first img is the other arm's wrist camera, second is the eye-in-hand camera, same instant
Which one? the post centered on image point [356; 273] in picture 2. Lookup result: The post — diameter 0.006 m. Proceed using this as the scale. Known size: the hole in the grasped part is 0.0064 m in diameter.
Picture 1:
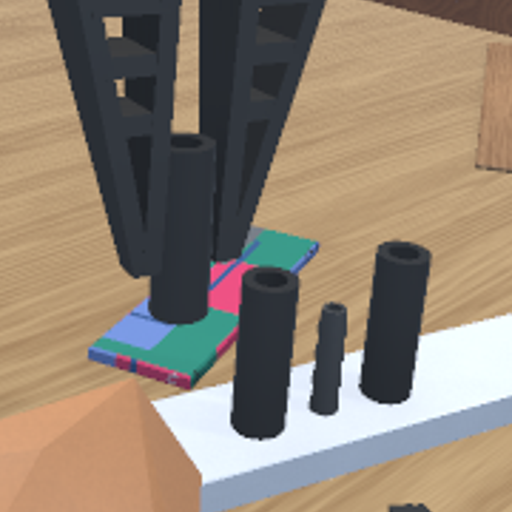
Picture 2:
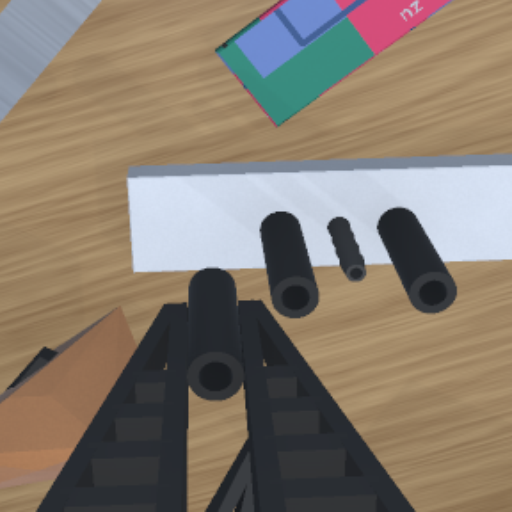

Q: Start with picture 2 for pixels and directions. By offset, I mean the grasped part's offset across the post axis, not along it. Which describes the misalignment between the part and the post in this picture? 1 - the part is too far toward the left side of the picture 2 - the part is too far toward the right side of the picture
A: 1

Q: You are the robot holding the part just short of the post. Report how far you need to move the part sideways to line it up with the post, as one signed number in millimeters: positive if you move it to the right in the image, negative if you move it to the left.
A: +32.7 mm

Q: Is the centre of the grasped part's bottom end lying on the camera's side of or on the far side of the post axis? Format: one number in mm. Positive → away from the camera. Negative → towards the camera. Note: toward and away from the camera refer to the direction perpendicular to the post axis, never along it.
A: -7.0

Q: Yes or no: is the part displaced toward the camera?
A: Yes
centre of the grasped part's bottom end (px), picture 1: (178, 311)
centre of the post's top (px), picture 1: (334, 307)
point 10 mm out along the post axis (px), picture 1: (340, 260)
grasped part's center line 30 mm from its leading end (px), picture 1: (184, 150)
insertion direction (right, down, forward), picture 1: [-0.06, 0.92, 0.39]
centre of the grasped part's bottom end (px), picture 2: (212, 287)
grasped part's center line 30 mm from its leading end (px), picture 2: (215, 371)
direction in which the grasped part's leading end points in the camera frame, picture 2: [-0.01, -0.27, 0.96]
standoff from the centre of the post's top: 5.6 mm
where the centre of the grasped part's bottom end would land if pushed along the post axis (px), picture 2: (211, 274)
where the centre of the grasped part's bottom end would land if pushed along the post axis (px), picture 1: (176, 339)
